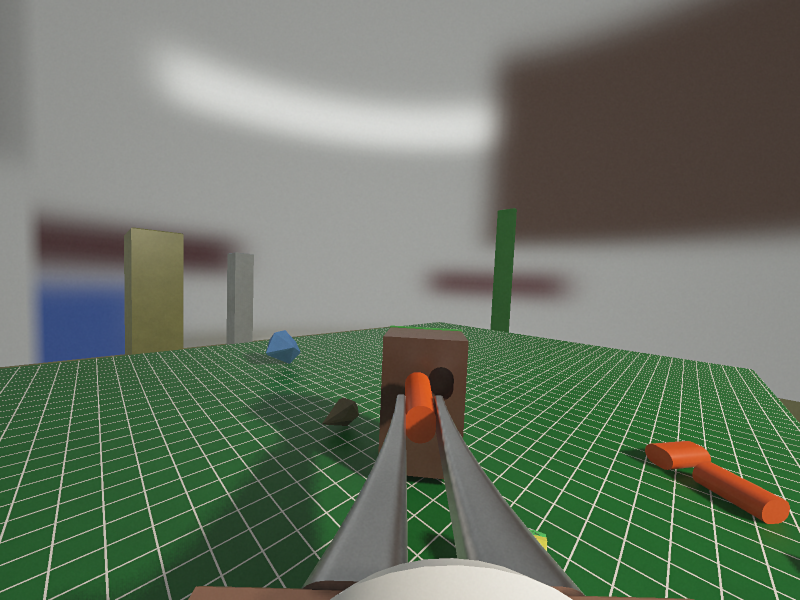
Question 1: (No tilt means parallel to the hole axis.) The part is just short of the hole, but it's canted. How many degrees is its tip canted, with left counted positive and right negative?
+4°
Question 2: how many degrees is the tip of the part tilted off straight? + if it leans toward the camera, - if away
+9°
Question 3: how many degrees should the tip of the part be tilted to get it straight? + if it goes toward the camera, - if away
-9°
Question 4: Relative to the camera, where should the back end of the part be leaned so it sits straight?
Toward the camera
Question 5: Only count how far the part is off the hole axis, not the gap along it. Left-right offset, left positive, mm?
14.0 mm
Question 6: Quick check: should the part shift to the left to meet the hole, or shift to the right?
It should shift to the right.
